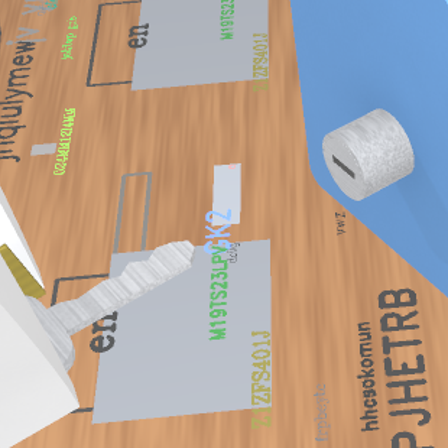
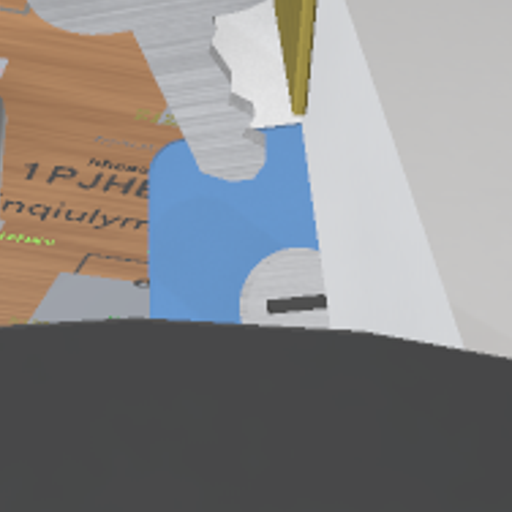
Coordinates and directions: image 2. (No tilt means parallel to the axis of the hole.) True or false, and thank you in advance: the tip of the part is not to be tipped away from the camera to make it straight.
False
